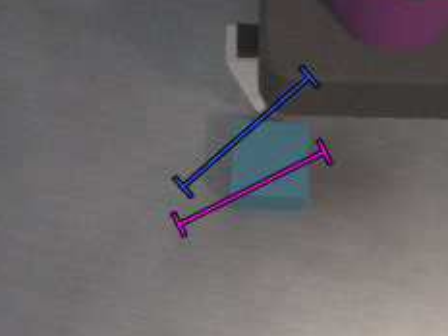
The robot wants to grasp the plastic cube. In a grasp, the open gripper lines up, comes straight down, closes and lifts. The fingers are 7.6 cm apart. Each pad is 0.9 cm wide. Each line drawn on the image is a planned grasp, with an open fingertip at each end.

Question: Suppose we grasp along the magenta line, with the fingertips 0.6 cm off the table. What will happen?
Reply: It's held firmly, and lifts cleanly.
